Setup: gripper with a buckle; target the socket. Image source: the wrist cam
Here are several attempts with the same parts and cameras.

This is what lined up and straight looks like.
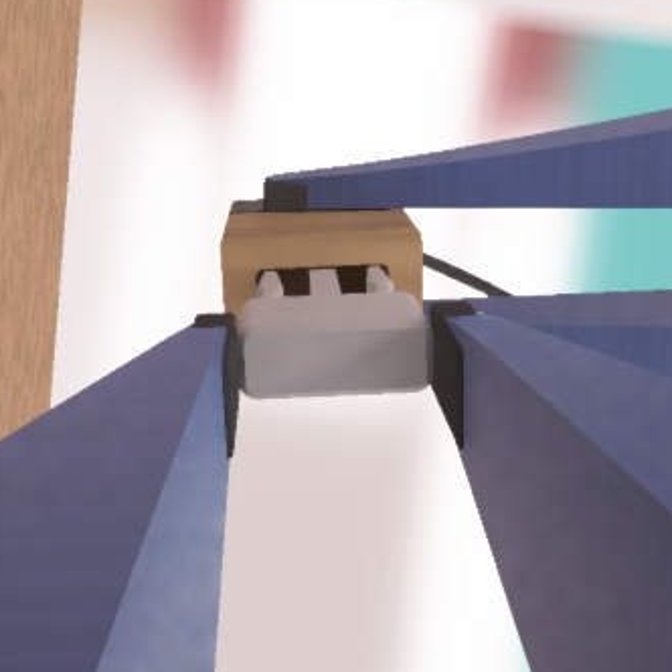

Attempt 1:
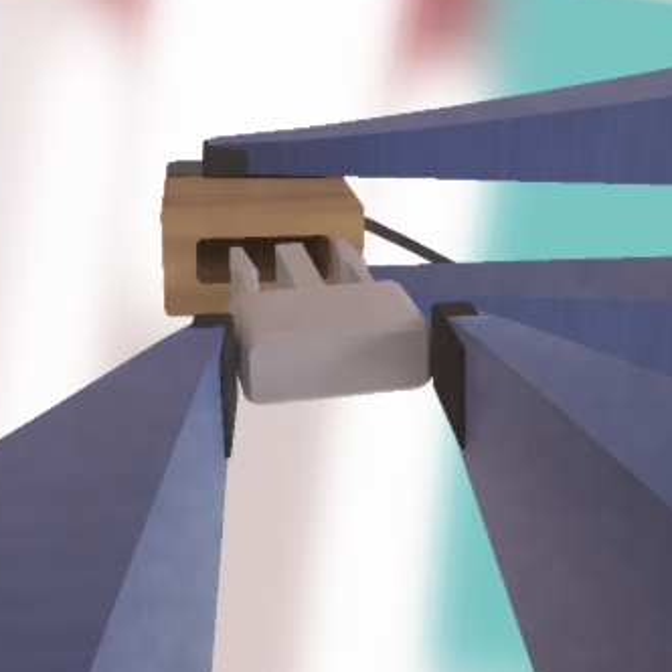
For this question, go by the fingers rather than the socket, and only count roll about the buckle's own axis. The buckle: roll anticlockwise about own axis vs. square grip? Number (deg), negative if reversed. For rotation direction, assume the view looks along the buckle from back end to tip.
-1

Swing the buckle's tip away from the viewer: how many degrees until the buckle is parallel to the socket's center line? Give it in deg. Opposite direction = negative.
5

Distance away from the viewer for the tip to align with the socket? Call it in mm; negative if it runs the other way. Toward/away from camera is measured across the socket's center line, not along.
-1.4

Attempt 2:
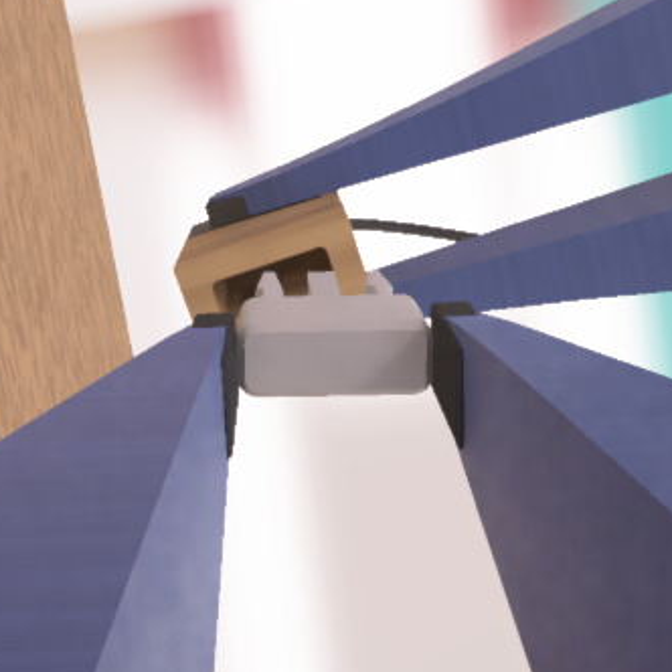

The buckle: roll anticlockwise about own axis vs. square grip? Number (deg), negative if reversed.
-2

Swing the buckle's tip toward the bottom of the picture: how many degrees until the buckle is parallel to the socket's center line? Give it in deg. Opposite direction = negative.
0

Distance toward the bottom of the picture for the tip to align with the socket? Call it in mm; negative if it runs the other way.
2.6

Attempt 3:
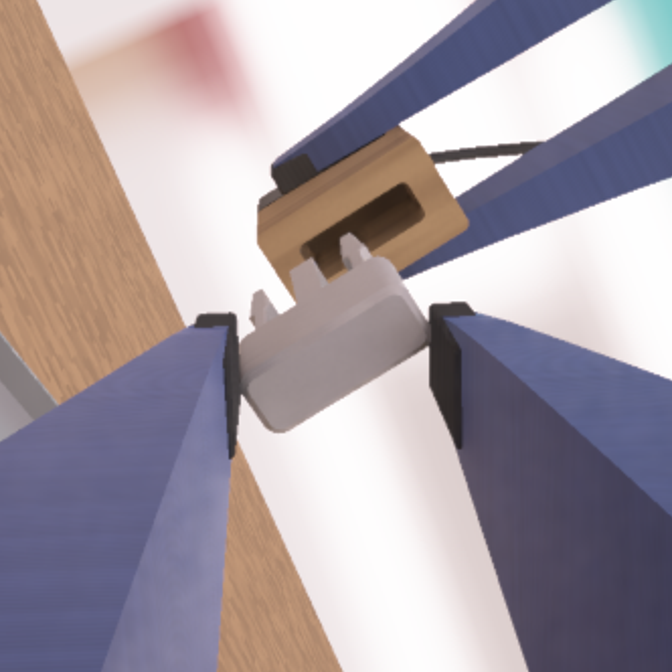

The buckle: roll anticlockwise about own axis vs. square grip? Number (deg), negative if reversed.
30

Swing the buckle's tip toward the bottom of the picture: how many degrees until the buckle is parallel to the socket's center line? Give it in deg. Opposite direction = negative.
2

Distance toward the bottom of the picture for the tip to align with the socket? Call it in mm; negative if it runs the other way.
-5.8

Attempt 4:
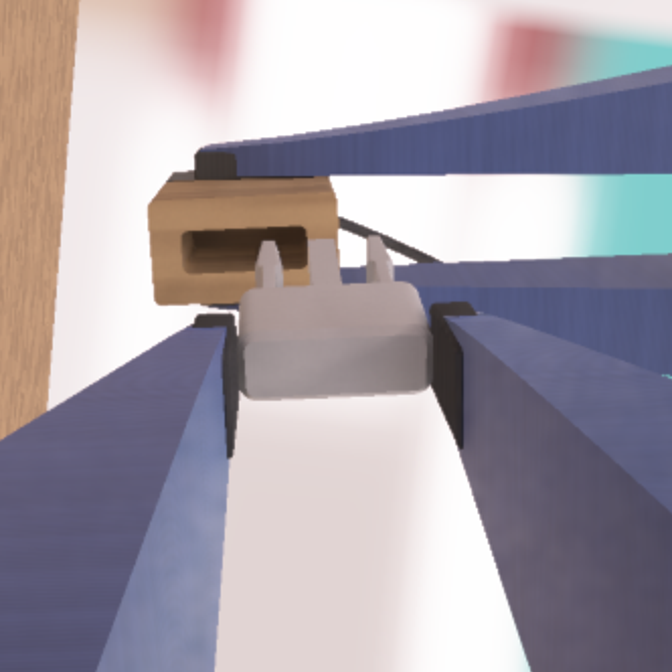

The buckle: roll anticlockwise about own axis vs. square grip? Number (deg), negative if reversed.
0

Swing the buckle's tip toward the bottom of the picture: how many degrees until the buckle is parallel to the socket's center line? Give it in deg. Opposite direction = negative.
8

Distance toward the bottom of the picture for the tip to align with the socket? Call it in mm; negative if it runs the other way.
1.0

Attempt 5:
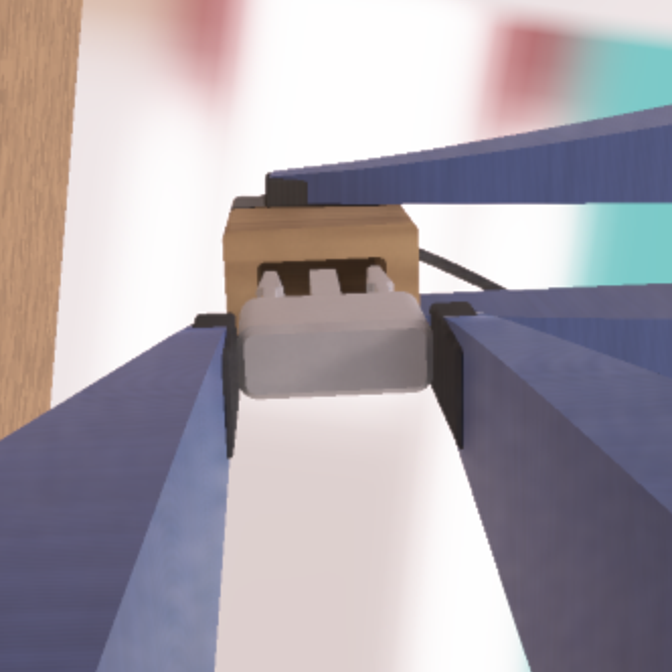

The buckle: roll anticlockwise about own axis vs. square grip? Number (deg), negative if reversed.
0

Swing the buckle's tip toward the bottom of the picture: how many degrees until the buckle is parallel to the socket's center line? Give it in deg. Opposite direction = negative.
0

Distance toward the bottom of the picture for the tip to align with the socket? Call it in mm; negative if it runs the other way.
0.0

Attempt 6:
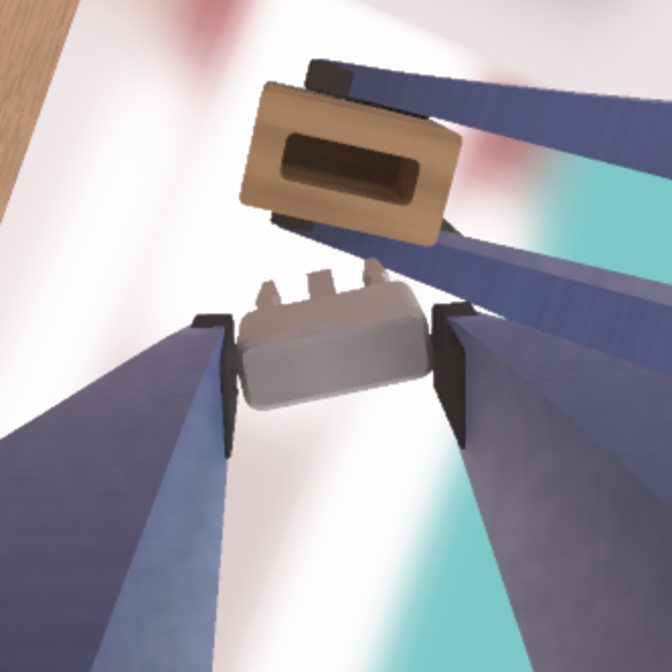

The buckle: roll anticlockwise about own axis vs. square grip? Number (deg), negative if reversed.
9

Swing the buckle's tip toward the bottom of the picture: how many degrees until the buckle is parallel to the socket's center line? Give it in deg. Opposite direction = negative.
0

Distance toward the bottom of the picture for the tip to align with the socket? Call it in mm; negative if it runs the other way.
-19.4

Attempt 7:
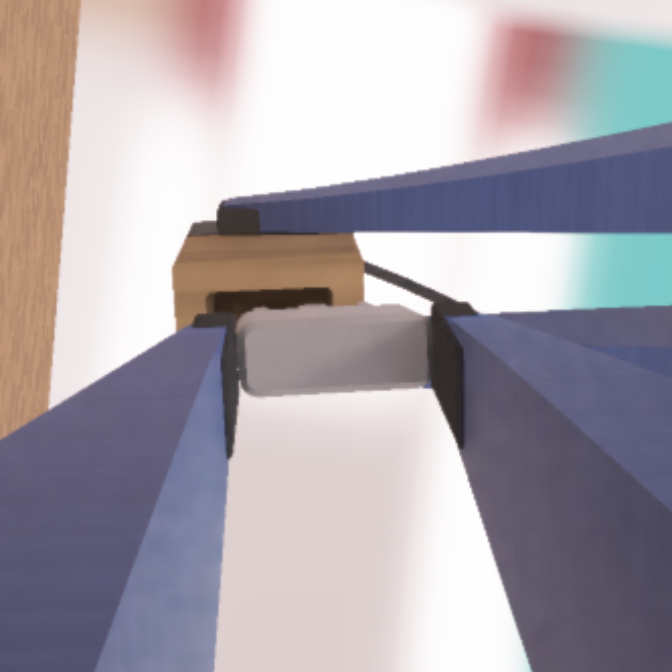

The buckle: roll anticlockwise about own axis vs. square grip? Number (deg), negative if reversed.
0

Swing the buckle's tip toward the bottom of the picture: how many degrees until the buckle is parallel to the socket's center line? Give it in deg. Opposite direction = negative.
-9

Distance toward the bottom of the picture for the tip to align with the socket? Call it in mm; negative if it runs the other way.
-0.3
